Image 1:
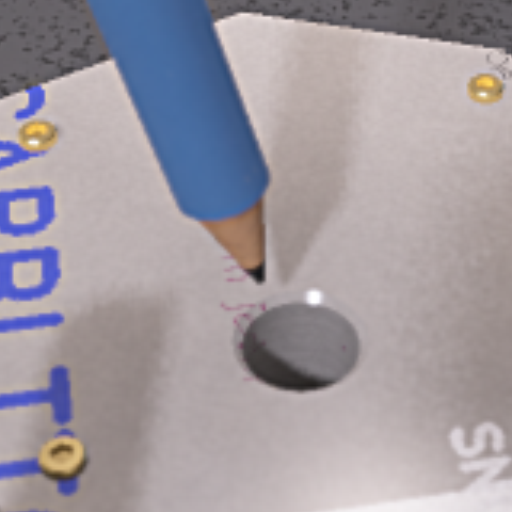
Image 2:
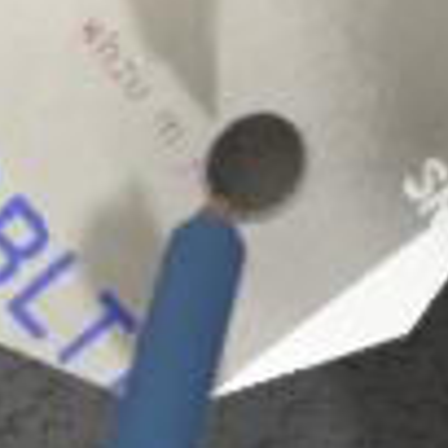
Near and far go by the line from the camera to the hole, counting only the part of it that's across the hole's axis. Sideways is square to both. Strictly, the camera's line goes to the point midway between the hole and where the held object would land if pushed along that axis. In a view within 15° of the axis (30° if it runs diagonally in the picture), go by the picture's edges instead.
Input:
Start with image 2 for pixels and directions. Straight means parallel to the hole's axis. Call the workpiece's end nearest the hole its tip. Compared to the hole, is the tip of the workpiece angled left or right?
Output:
Right.
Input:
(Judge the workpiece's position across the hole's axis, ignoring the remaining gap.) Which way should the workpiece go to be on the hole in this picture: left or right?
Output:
right
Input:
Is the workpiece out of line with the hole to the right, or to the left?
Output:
left
